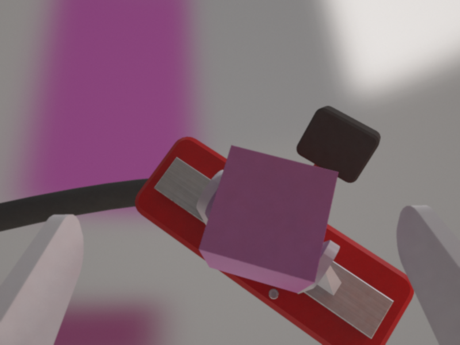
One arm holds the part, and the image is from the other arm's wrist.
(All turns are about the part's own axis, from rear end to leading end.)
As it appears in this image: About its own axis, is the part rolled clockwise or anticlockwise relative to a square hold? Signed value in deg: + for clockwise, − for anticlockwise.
-19

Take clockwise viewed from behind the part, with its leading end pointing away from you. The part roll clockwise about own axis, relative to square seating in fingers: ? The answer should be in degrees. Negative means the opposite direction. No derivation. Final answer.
19
